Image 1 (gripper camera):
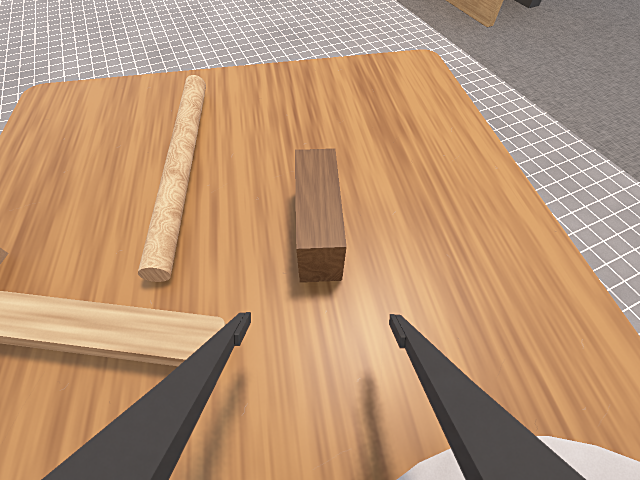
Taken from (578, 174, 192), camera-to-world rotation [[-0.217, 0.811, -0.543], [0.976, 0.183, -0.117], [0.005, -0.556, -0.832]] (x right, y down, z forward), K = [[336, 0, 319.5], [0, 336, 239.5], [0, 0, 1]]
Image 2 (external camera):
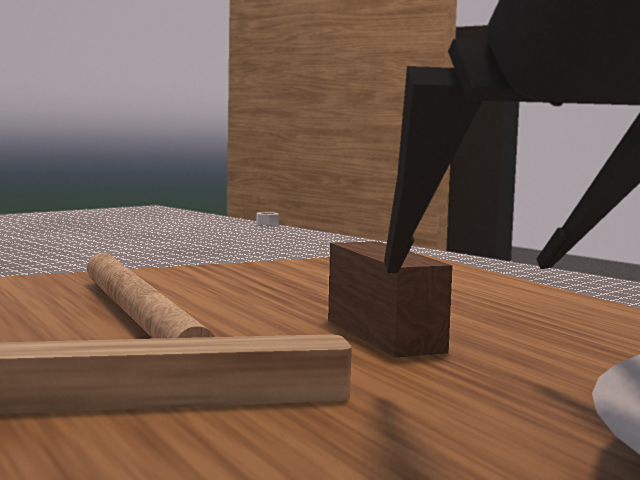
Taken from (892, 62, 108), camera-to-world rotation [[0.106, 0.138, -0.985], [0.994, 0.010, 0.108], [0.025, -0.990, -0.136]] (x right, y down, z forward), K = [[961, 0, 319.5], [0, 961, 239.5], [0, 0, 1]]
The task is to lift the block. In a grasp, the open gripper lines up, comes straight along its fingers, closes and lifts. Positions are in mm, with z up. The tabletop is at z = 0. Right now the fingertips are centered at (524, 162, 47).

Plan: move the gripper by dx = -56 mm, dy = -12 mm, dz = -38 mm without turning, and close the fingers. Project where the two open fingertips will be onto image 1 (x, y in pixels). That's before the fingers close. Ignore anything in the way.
(272, 253) and (369, 254)

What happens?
It's held firmly, and lifts cleanly.

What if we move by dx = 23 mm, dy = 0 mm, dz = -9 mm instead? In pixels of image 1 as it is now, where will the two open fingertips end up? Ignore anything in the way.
(237, 374) and (379, 376)

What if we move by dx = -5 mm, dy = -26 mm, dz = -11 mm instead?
(208, 304) and (333, 306)

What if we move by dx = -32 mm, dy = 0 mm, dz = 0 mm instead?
(272, 257) and (395, 258)
